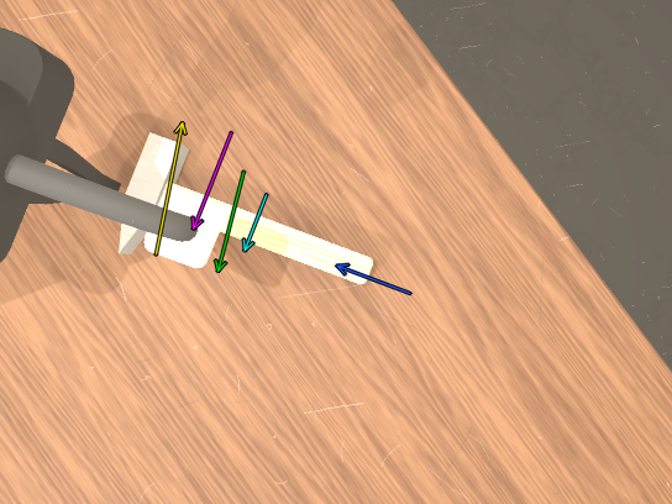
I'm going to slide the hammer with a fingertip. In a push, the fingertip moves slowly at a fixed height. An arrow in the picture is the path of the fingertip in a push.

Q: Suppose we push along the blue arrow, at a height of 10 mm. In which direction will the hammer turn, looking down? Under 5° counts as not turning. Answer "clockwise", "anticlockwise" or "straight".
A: straight
